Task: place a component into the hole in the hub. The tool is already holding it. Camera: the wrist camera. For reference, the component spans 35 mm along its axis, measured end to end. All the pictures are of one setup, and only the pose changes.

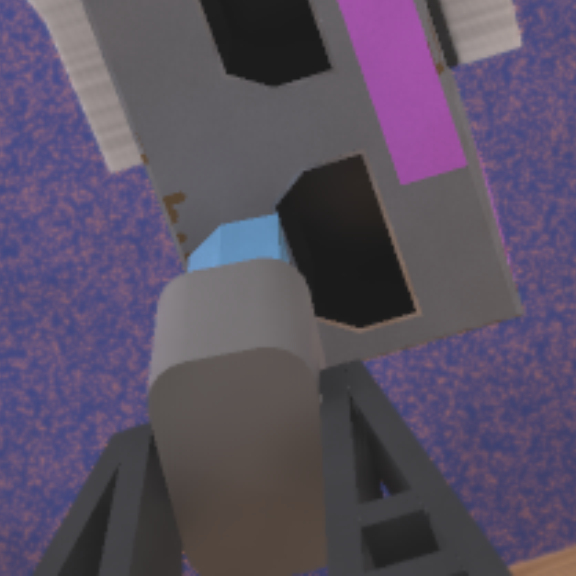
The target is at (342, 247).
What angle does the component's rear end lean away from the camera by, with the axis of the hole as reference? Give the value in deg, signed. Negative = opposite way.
1
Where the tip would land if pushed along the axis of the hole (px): (251, 278)

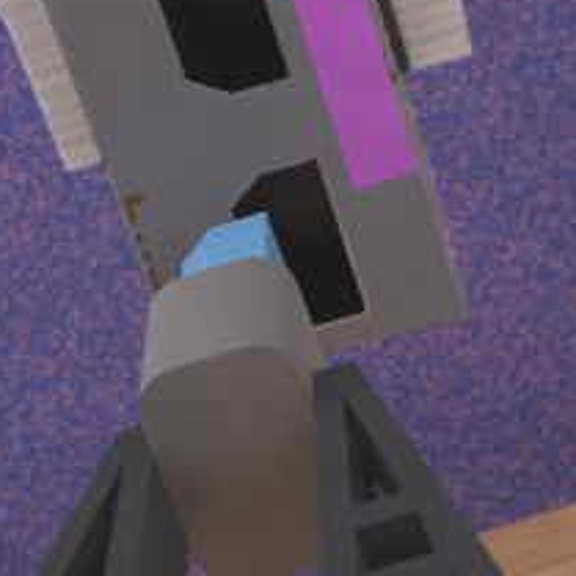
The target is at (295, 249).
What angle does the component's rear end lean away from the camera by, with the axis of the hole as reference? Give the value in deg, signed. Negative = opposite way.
0
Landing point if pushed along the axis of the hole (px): (248, 261)
